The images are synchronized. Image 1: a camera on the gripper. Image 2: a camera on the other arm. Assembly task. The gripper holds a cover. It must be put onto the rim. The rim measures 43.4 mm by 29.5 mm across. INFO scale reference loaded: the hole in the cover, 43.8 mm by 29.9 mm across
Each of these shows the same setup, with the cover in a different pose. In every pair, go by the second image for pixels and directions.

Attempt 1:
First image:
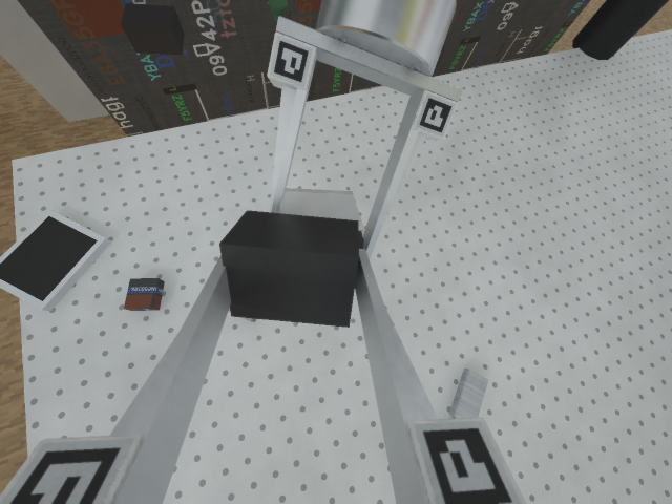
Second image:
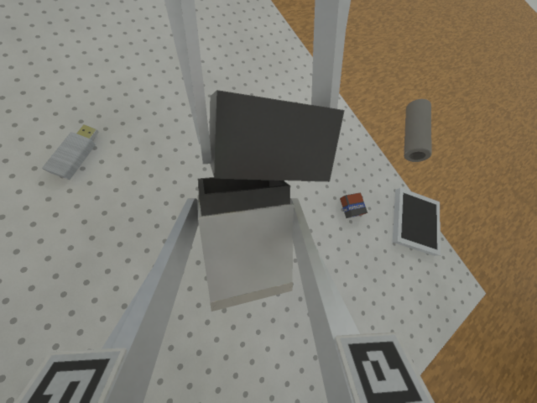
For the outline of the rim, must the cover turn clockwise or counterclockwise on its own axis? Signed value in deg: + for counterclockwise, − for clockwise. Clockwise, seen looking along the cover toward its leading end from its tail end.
0

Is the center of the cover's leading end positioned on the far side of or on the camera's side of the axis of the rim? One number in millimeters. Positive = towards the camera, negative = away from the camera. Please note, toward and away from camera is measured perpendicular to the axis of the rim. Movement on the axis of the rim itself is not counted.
11.7

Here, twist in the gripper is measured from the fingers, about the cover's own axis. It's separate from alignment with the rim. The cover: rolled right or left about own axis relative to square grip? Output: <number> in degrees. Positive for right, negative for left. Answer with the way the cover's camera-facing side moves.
0

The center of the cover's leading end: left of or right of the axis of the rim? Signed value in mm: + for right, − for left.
11.8

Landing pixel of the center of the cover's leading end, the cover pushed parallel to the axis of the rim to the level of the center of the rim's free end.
[265, 187]

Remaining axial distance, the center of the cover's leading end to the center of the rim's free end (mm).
8.6 mm

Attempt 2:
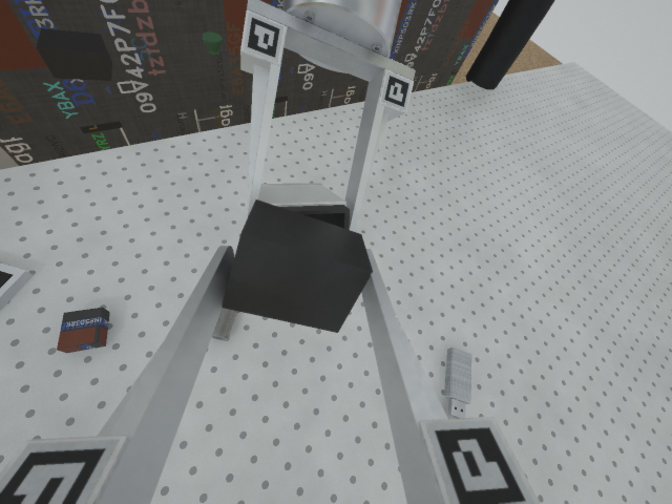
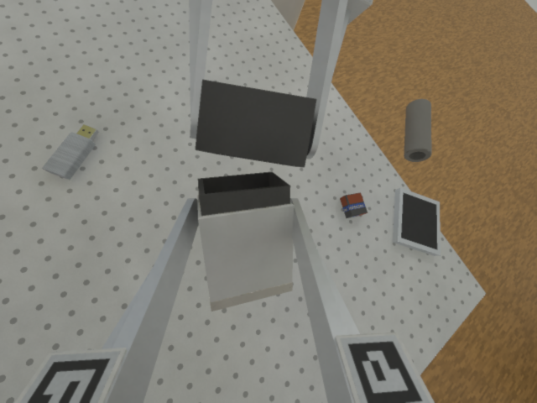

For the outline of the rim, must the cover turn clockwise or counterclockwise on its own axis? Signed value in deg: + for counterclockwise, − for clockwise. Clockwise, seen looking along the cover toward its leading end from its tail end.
18

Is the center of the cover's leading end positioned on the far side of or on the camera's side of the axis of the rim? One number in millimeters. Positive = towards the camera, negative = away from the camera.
-1.6

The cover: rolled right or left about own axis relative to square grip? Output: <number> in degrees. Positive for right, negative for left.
-18

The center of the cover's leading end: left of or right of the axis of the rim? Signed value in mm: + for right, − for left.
6.6

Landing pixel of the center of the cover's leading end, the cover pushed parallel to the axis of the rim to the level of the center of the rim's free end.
[253, 180]

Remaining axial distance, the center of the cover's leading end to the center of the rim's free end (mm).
11.0 mm

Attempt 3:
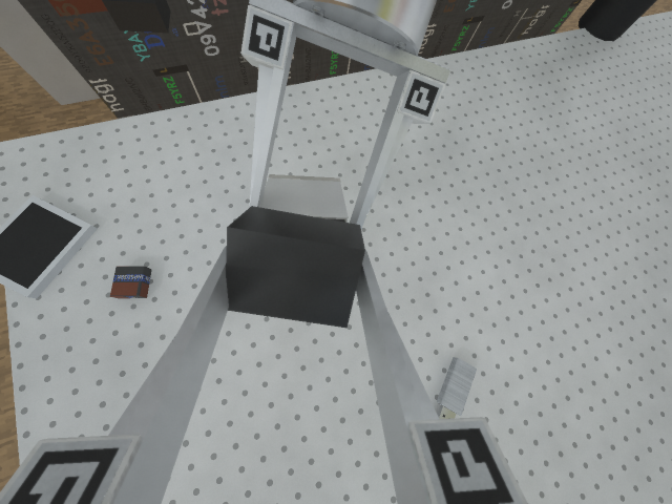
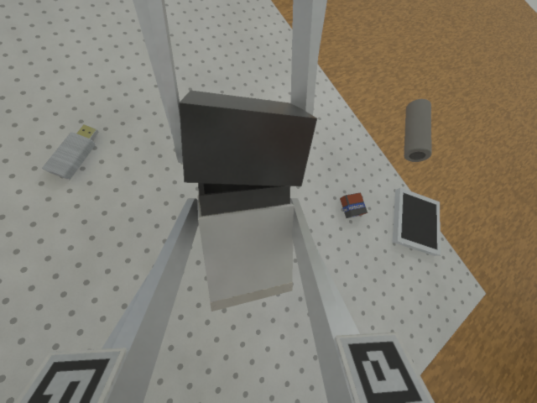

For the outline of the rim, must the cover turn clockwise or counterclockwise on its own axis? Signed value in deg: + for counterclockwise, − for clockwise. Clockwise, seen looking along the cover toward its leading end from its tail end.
6

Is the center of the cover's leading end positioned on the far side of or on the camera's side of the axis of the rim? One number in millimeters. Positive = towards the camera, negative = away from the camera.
7.5

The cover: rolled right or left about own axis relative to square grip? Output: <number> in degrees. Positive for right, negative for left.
-7

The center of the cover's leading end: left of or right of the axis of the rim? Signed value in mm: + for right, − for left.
1.2

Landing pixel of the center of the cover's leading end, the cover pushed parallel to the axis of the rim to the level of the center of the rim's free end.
[243, 186]

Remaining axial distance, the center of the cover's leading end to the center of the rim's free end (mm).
9.0 mm
